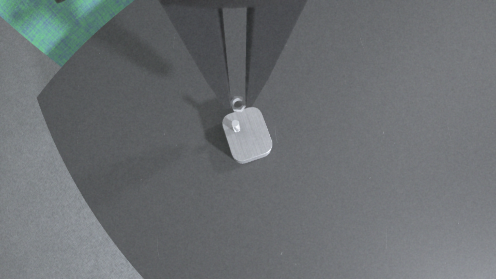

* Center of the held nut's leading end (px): x=238, y=105
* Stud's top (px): x=235, y=123
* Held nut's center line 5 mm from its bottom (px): x=237, y=102
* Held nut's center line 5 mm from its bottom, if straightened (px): x=238, y=102
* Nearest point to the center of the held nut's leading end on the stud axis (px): x=233, y=116
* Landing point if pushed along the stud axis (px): x=239, y=112
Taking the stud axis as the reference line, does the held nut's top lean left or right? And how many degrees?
Hard to tell from this view: probably between 17° left and 18° right. I'd look again from closer, or from another side.
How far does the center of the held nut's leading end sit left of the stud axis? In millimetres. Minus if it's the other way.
-5.1
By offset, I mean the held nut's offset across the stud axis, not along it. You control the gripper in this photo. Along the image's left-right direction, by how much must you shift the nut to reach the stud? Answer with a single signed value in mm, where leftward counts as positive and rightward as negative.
+5.1 mm
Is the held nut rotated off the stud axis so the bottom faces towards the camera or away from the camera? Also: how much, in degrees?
Unclear from this view: probably between 9° towards and 28° away. I'd look again from closer, or from another side.
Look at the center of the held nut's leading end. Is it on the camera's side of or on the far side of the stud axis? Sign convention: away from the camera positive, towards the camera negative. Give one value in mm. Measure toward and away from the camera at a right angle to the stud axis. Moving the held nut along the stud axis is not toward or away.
7.8
